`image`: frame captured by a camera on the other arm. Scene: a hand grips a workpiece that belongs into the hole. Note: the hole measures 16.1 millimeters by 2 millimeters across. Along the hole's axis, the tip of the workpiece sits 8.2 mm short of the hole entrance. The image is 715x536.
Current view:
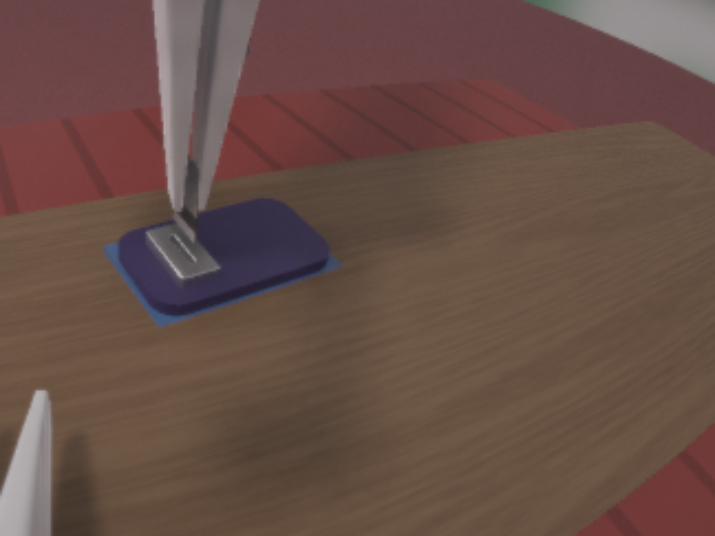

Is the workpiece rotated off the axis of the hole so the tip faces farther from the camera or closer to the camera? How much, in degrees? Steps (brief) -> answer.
Tip at (184, 230)
20 mm back along its center line: (187, 180)
If it were straight, that would be at (188, 180)
The difference has a component of 0.4 px closer to the camera
At about 1.64 px/mm, that's 0.4 / 1.64 = 0.2 mm
Its rear end leans asin(0.2 / 20) = 1° that way, so its tip points farther from the camera
Final answer: 1 degree farther
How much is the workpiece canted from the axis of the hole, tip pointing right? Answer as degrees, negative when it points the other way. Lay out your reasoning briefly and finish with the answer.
Tip at (184, 230)
20 mm back along its center line: (187, 180)
If it were straight, that would be at (188, 180)
The difference has a component of 0.2 px left
At about 3.13 px/mm, that's 0.2 / 3.13 = 0.1 mm
Its rear end leans asin(0.1 / 20) = 0° that way
Final answer: 0
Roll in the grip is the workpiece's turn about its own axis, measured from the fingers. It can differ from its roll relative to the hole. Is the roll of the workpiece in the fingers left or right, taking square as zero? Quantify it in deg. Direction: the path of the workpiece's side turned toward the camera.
19 degrees right
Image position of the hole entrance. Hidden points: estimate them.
(182, 248)
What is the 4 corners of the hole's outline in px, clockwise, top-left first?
(169, 236), (174, 234), (195, 261), (190, 262)
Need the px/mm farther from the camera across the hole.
1.8
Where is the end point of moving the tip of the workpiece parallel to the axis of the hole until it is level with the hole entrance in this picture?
(183, 249)
